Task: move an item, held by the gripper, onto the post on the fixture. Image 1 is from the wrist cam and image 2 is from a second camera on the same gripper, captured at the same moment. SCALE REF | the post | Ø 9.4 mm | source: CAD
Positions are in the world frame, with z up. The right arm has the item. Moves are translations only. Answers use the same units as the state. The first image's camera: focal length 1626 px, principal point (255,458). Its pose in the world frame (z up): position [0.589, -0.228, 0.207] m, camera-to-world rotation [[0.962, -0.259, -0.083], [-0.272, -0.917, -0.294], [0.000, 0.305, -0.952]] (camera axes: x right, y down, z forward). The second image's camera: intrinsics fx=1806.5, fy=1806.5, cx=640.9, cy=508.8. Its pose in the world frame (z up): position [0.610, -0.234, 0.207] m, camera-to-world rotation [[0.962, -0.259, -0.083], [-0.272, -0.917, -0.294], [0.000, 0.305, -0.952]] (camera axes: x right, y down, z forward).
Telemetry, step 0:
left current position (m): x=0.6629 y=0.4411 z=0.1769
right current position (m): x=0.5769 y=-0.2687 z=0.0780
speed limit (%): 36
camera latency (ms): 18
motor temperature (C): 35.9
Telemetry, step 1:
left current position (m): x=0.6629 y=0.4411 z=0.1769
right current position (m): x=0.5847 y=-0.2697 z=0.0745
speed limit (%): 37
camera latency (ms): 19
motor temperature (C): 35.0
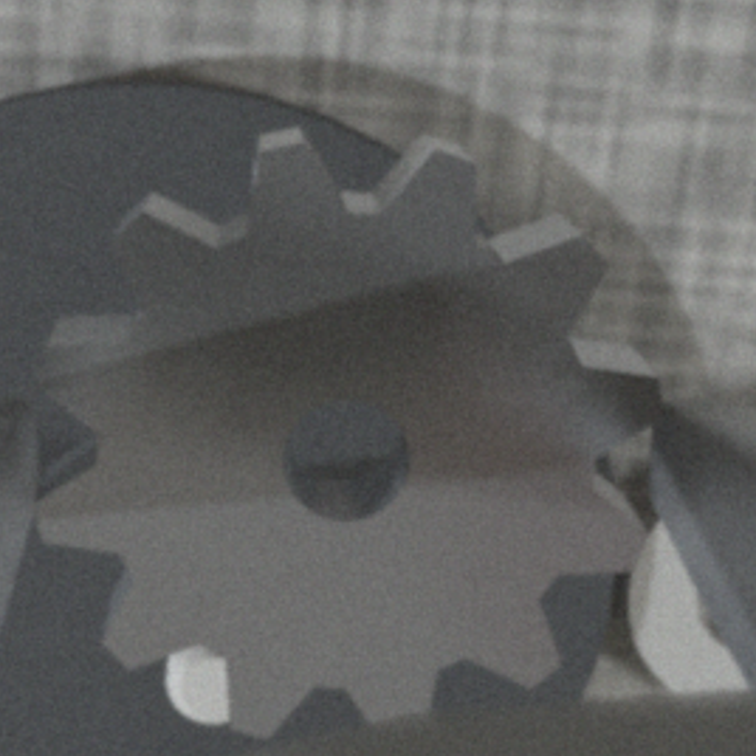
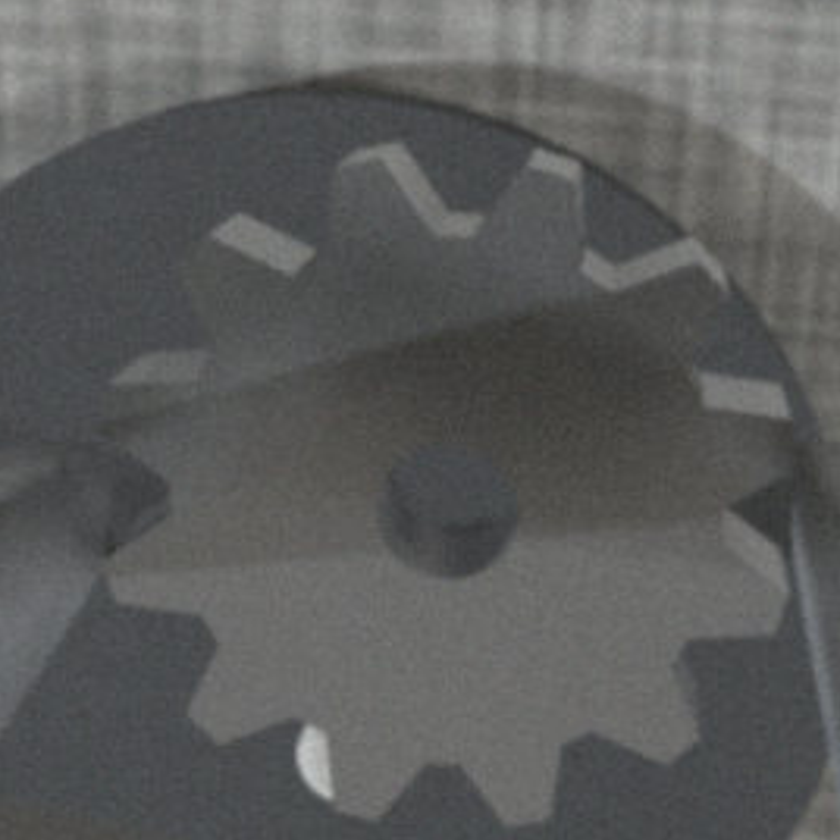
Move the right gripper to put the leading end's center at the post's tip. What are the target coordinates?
x=0.5654 y=-0.2948 z=0.0672
